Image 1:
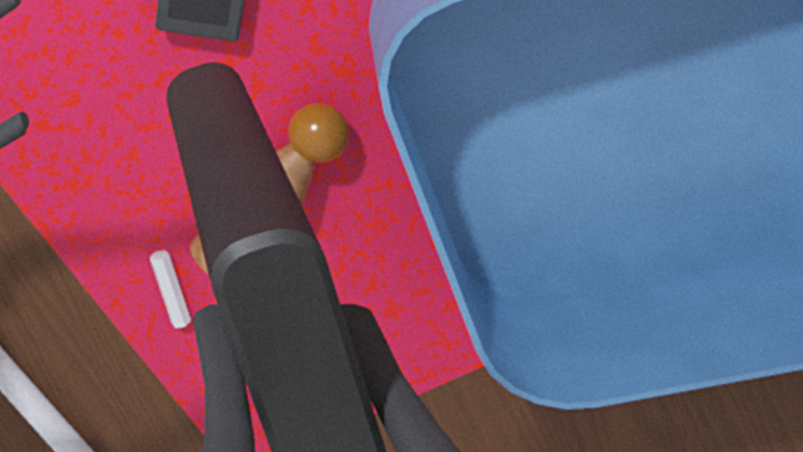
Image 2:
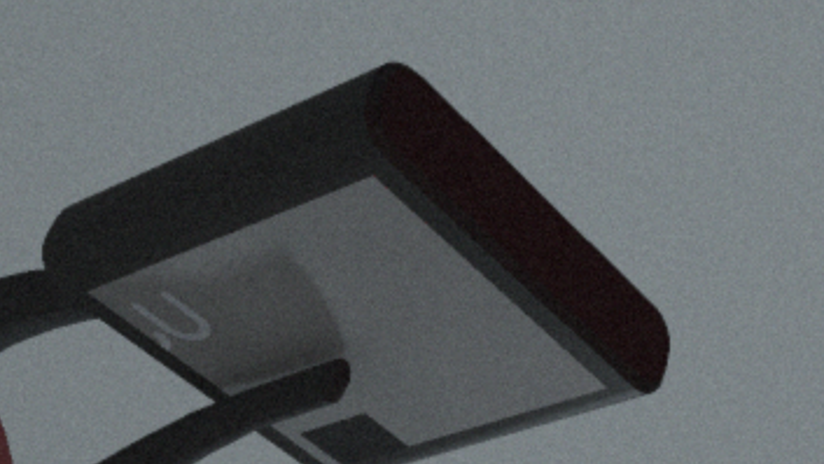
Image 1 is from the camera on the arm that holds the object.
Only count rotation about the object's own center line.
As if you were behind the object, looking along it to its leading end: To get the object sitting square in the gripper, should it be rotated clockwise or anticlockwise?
Clockwise
